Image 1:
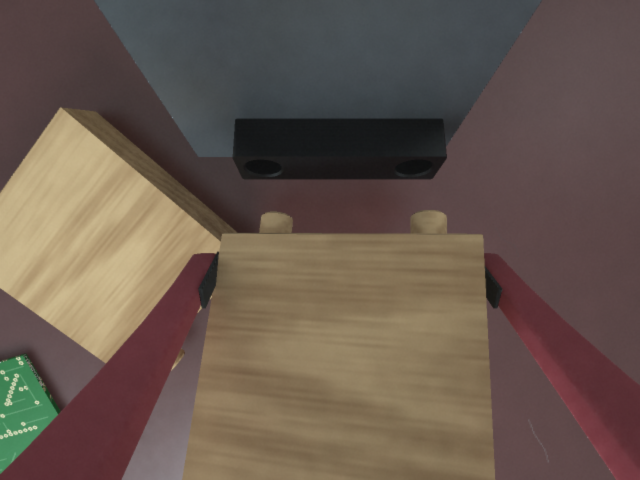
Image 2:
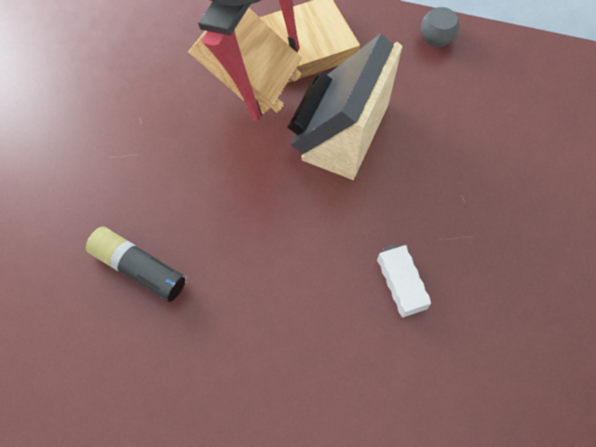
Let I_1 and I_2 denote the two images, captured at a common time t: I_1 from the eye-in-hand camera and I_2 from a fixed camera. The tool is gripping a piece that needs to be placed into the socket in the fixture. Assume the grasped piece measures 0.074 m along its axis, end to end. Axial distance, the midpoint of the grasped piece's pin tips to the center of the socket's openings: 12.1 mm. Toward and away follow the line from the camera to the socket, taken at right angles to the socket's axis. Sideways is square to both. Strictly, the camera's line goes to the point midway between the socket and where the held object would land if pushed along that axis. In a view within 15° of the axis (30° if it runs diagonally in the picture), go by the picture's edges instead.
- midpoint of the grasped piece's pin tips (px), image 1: [349, 215]
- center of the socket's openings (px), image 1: [338, 168]
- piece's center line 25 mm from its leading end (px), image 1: [343, 316]
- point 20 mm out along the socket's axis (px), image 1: [339, 244]
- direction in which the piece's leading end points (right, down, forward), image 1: [0.08, -0.95, 0.29]
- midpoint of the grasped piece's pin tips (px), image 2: [289, 92]
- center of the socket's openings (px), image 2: [304, 98]
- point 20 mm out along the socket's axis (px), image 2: [283, 82]
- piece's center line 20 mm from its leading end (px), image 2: [269, 74]
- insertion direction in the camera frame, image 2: [0.78, 0.54, 0.31]
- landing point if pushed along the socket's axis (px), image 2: [302, 102]
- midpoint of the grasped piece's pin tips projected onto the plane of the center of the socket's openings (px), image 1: [348, 171]
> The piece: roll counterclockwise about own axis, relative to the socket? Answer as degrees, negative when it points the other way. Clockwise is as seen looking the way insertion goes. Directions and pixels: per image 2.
+13
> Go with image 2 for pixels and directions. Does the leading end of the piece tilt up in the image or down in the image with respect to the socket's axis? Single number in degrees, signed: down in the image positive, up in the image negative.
+5
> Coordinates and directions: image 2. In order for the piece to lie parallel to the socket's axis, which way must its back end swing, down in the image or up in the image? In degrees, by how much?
5 degrees down
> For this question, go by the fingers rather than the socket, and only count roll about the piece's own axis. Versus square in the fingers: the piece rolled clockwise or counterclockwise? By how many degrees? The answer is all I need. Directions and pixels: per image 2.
13 degrees counterclockwise
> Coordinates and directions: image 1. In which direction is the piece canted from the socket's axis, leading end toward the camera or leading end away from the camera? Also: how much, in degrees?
2 degrees away
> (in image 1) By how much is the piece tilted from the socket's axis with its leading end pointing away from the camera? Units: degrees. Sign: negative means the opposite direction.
+2
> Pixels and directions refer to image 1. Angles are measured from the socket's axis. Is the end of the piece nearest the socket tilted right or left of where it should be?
right
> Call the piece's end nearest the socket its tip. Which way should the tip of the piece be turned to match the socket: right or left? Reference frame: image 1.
Left
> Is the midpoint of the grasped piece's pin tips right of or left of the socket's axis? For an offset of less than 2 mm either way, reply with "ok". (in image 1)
right
